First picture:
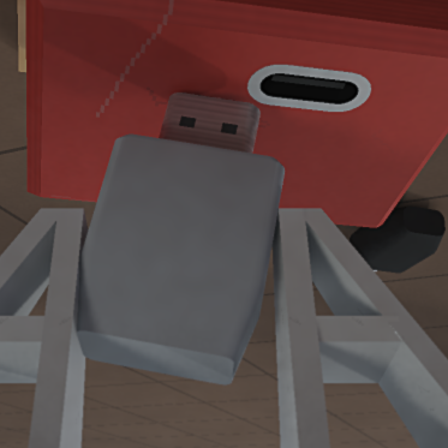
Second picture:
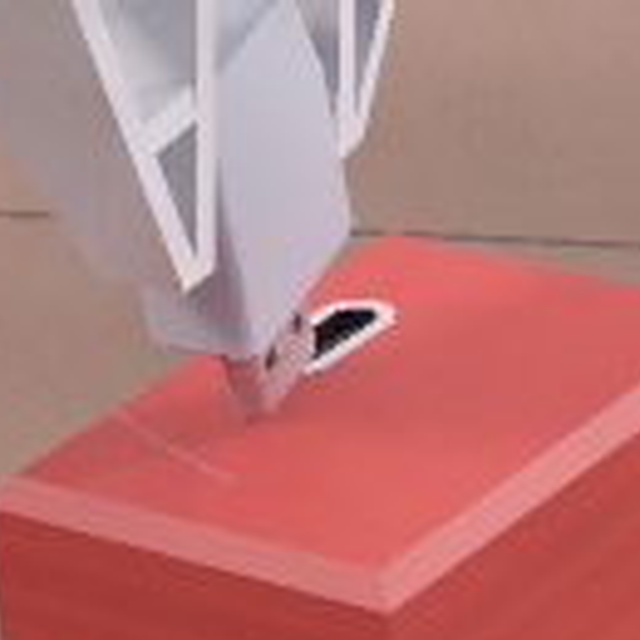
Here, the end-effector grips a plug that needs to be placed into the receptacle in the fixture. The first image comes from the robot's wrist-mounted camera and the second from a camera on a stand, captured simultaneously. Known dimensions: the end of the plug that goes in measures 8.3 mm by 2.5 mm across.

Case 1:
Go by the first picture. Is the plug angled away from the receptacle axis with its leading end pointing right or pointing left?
Right
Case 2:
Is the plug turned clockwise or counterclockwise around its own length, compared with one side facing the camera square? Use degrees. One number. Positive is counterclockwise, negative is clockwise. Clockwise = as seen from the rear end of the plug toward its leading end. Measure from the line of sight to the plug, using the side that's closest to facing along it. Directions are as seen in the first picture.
7
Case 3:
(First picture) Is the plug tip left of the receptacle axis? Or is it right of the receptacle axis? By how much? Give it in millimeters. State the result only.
Left, 8.4 mm
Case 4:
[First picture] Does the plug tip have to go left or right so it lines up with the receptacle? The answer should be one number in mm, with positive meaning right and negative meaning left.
8.4
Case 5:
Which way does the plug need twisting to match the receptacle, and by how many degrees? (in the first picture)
Clockwise, 10°
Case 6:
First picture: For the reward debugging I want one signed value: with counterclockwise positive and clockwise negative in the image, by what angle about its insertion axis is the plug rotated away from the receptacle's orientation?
10°
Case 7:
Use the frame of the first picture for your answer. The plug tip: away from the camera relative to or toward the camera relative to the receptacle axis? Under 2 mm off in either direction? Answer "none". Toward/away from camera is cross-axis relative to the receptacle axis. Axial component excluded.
none
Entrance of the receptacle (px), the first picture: (309, 88)
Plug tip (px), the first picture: (215, 104)
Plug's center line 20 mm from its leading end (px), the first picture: (168, 303)
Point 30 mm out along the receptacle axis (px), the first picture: (340, 415)
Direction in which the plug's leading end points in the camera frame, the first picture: [0.20, -0.86, 0.46]
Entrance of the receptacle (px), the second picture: (324, 336)
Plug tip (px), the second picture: (275, 383)
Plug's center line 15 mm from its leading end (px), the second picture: (230, 175)
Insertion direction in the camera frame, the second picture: [0.10, 0.82, 0.56]
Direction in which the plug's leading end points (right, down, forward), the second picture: [0.16, 0.69, 0.70]
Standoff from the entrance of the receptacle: 0.9 mm
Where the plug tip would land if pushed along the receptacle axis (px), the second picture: (277, 397)
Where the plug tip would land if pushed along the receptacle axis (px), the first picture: (214, 96)
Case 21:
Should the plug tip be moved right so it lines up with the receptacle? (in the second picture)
Yes
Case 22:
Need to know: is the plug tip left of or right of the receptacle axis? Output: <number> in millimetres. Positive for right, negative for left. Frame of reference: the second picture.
-3.3
